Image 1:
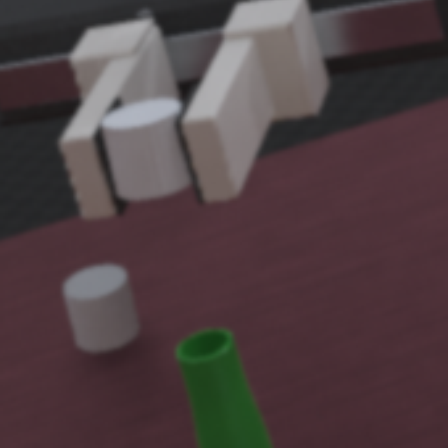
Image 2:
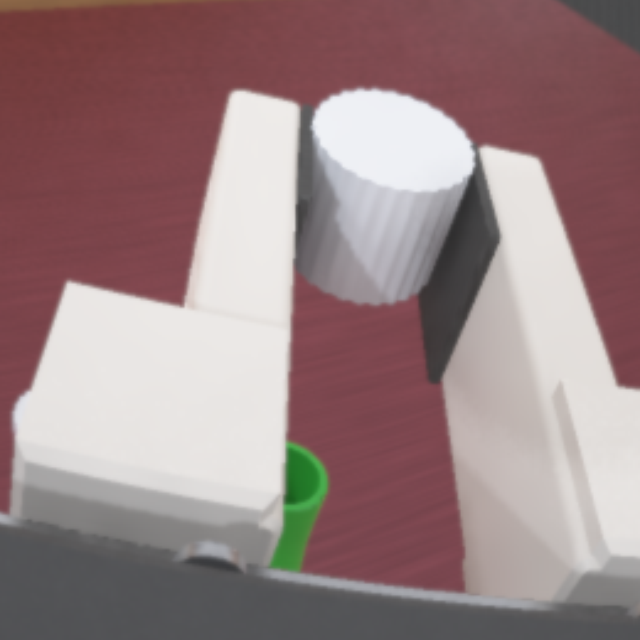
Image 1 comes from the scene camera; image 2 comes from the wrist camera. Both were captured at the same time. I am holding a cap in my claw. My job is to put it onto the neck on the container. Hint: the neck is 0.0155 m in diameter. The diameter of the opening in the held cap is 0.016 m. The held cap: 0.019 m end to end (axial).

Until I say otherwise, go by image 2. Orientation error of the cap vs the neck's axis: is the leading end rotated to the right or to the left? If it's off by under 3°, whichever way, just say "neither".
neither

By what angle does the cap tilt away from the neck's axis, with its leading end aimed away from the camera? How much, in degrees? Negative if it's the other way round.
6
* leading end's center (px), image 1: (157, 183)
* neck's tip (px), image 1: (204, 344)
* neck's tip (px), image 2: (281, 474)
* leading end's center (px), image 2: (357, 249)
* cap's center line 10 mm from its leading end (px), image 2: (376, 192)
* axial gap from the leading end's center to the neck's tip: 46.8 mm
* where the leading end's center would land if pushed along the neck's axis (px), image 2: (280, 473)
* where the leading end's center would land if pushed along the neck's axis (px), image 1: (205, 344)
